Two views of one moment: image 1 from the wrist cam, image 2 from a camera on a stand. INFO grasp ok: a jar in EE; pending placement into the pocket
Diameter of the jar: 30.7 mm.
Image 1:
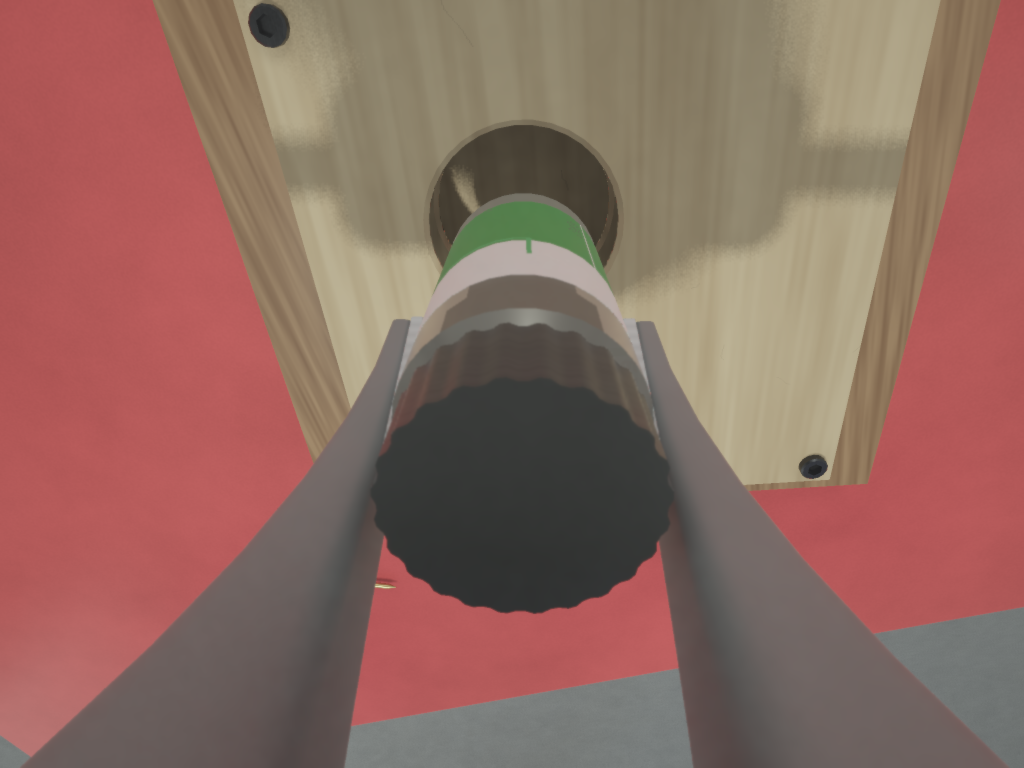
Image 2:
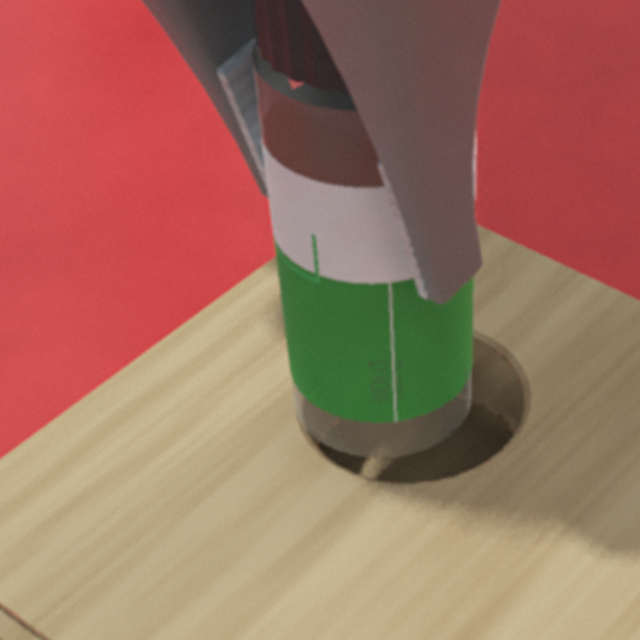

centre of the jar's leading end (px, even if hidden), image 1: (523, 265)
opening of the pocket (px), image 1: (523, 228)
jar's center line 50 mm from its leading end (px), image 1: (522, 375)
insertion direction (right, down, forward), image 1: [0.02, -0.52, 0.85]
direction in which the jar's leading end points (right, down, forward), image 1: [0.02, -0.48, 0.88]
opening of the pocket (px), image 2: (413, 397)
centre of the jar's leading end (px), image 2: (383, 404)
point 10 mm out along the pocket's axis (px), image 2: (410, 355)
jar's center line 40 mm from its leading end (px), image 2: (373, 204)
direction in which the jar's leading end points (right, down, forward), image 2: [-0.02, 0.63, 0.78]
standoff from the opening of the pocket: 3.4 mm
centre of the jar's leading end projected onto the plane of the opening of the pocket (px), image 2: (384, 418)
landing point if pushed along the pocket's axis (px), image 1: (523, 260)

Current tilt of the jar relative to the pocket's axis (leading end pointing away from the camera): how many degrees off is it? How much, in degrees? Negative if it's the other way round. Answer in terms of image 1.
3

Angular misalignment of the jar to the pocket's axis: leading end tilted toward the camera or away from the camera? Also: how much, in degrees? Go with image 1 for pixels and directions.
away, 3°

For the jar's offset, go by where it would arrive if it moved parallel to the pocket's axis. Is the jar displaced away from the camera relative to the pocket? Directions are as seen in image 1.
Yes

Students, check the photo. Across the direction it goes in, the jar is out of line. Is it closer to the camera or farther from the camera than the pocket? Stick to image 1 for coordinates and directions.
Farther

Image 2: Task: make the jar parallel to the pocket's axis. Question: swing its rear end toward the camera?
yes

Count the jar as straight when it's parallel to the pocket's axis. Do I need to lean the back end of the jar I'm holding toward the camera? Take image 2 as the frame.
Yes.
